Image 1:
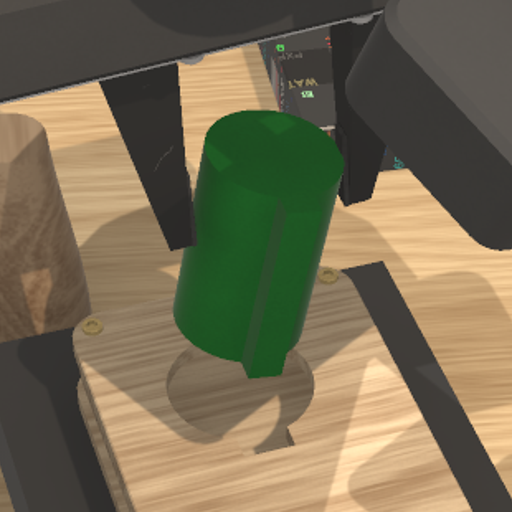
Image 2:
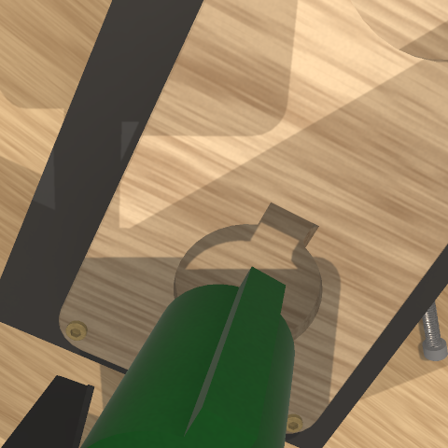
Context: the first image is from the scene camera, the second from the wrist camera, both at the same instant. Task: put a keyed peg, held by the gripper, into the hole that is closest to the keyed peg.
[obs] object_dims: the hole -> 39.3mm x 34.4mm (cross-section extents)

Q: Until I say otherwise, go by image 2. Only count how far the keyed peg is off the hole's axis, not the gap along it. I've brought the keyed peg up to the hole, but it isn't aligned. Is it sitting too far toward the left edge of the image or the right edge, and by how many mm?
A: The left edge, 5.0 mm
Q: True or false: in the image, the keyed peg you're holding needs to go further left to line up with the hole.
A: False
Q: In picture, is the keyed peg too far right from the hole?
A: No
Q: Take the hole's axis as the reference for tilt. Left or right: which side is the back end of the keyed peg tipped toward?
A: Left
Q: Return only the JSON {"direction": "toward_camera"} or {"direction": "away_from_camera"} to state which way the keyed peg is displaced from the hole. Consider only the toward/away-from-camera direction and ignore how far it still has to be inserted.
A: {"direction": "away_from_camera"}
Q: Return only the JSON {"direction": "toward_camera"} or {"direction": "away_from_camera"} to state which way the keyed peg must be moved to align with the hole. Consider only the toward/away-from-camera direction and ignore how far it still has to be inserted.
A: {"direction": "toward_camera"}
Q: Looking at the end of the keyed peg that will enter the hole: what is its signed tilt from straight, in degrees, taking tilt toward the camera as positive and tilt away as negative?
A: -5.2°
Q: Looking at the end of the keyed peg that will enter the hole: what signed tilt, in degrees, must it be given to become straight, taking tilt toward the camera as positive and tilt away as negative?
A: 5.2°
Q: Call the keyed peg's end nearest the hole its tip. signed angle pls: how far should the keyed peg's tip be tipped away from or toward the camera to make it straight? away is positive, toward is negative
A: -5.2°
